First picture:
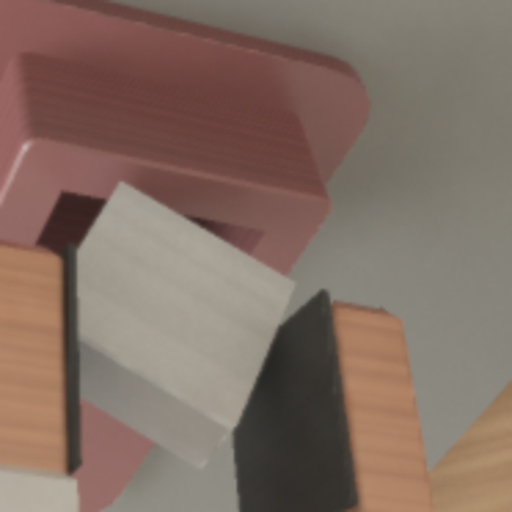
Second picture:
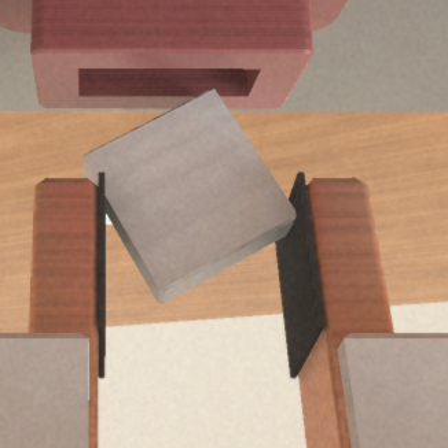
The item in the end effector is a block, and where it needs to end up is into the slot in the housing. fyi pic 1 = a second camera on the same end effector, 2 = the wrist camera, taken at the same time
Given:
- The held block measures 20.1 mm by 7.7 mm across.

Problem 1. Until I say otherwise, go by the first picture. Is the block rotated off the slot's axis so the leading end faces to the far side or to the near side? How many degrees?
far side, 11 degrees

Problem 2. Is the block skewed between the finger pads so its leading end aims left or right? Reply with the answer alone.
right

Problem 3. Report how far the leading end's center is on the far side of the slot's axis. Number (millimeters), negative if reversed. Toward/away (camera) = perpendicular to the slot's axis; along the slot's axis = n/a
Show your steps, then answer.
The first picture: leading end at [193, 252], slot at [145, 247]
The second picture: leading end at [147, 131], slot at [166, 83]
Let g be the gap along the axis, d the offset away from the first picture's camera, and s the offset to the right in the first picture
s ≈ 4.7 mm
In the first picture it looks 1.6 mm out along the axis: 0.73 g + 0.68 d - 0.02 s = 1.6
In the second picture it looks 6.5 mm out along the axis: 0.94 g - 0.3 d + 0.16 s = 6.5
Solving: g = 5.1 mm, d = -3.0 mm
So: -3.0

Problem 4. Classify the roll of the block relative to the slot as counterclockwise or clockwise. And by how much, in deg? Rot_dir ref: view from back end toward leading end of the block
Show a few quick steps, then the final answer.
Across its leading end, its midline runs from [108, 202] to [279, 303]
Matched to the slot, that would run from [108, 202] to [279, 303]
So it's rolled about 0°
So: 0 degrees
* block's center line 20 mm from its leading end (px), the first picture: [124, 387]
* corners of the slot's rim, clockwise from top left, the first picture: [61, 190], [265, 231], [221, 299], [25, 263]
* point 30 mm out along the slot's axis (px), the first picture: [197, 485]
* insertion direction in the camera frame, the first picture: [-0.09, -0.67, 0.74]
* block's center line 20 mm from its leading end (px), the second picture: [225, 256]
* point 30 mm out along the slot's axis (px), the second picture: [171, 312]
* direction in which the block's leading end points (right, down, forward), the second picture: [-0.48, -0.79, 0.37]
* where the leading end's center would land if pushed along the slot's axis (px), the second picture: [147, 95]
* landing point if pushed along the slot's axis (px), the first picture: [184, 217]

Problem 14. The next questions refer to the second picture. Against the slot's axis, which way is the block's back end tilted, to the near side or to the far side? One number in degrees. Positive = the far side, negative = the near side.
-5

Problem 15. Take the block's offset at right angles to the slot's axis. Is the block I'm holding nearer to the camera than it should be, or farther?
It's farther than it should be.

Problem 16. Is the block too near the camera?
No
